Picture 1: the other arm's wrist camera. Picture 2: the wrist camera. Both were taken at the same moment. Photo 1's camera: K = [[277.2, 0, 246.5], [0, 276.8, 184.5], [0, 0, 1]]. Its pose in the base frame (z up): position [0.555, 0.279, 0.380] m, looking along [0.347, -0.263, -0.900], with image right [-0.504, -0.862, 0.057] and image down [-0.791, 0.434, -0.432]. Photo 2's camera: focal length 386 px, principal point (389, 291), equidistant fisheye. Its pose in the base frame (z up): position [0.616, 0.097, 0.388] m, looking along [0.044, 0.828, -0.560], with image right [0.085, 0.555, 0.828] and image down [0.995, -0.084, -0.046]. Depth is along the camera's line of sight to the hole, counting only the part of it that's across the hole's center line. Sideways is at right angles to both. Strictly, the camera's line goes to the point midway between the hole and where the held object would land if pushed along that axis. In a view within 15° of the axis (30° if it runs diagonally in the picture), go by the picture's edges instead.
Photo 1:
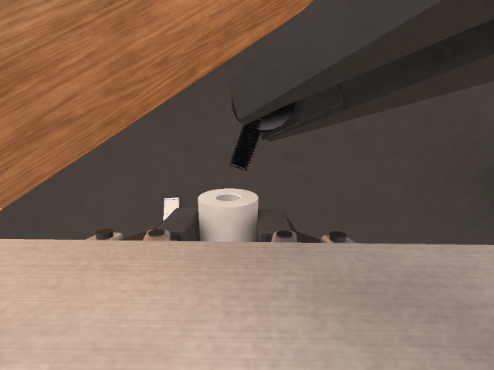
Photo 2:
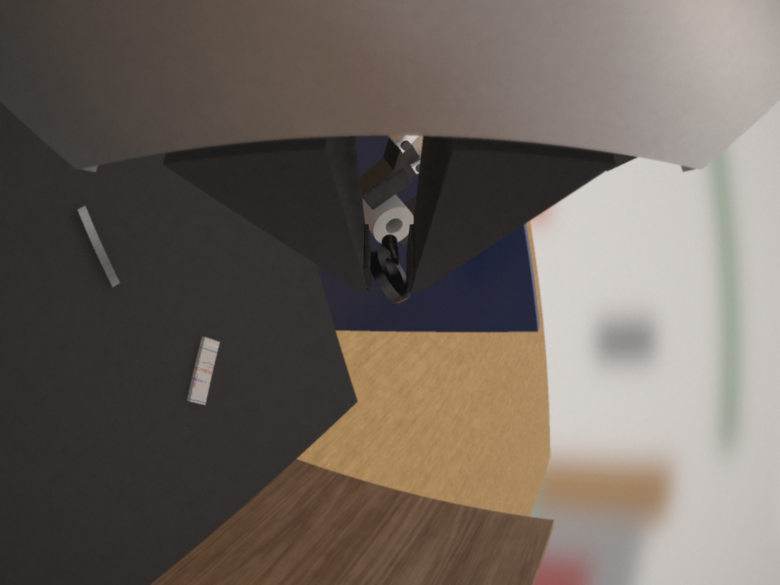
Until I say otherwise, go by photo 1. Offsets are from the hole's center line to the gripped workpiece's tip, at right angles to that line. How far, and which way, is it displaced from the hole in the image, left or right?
3.8 mm right
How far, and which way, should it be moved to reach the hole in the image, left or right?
3.8 mm left
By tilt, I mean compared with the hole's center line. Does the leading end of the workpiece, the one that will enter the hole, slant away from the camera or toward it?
toward
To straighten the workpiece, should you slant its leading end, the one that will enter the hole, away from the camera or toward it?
away
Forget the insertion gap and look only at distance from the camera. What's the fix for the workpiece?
Move it toward the camera.
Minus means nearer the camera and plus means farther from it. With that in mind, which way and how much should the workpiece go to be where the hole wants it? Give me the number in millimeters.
-5.6 mm
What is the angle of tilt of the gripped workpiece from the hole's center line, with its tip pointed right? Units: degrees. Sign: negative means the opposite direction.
-21
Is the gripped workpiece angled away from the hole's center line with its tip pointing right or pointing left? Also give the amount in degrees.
Left, 21°
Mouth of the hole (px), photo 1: (228, 196)
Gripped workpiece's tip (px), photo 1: (237, 167)
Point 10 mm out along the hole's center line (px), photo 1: (227, 170)
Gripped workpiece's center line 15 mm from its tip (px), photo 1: (251, 131)
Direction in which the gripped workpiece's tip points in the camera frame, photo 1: [-0.35, 0.94, -0.01]
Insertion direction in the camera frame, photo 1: [0.00, 0.96, 0.27]
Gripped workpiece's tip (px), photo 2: (389, 241)
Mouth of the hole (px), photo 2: (393, 226)
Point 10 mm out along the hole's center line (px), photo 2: (402, 237)
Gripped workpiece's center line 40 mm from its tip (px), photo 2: (389, 291)
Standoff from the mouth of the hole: 0.0099 m
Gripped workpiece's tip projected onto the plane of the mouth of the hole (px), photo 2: (381, 229)
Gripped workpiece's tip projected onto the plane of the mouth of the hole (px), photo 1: (237, 192)
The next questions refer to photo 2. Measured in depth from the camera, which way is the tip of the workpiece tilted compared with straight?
Away from the camera
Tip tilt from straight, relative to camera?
20° away from the camera.
